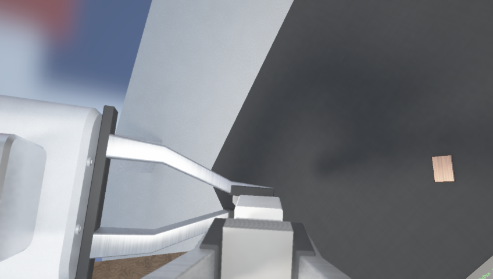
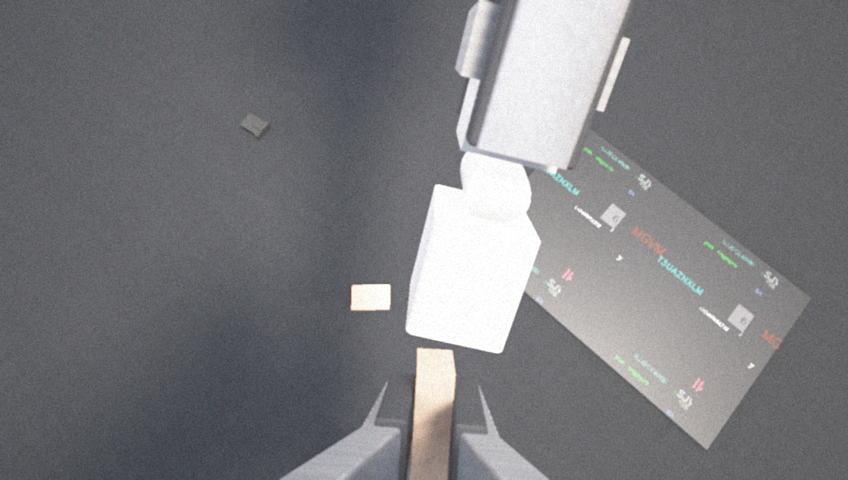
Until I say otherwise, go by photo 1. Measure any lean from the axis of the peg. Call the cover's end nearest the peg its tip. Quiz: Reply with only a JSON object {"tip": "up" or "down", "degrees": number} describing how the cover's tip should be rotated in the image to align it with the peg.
{"tip": "down", "degrees": 9}
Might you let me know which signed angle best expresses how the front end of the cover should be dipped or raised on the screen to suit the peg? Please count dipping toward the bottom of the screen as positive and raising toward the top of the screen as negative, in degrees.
+9°
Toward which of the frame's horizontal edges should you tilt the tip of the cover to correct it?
Toward the bottom edge
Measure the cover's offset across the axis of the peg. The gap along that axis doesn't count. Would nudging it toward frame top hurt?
No
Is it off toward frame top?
No
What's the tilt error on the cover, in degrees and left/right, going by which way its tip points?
10° right
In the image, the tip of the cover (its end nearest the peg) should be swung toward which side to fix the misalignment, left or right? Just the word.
left
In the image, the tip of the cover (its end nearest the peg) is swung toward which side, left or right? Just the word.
right
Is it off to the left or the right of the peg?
left
